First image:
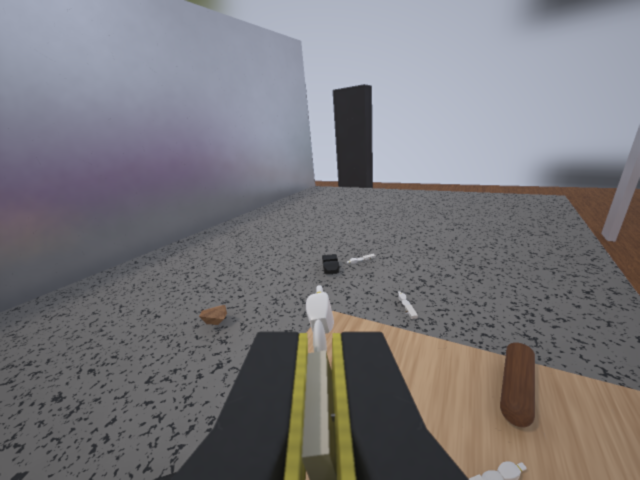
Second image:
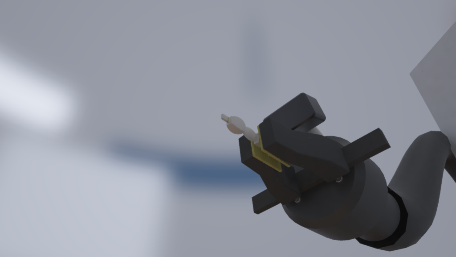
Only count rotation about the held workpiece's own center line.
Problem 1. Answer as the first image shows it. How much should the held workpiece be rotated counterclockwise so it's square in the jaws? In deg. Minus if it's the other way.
-12

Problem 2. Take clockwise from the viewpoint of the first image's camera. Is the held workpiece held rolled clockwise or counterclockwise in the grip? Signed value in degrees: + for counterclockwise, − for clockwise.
12

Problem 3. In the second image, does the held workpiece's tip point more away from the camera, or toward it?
Toward

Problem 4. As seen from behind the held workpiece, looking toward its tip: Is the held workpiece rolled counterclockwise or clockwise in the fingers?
Counterclockwise
